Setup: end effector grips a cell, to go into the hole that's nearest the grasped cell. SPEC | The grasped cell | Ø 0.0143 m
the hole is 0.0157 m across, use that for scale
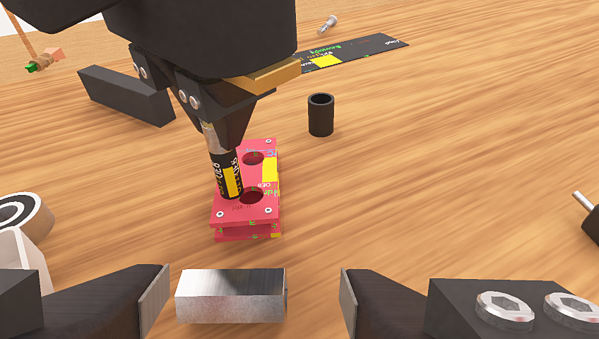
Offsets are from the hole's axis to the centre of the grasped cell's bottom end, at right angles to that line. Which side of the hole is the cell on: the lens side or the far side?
the far side
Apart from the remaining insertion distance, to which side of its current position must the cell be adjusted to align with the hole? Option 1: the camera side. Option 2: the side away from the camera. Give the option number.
1
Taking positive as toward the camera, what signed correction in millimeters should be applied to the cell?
+5 mm
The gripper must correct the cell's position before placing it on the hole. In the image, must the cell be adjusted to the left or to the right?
To the right
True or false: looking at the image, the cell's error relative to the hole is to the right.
False
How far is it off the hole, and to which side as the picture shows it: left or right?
10 mm to the left
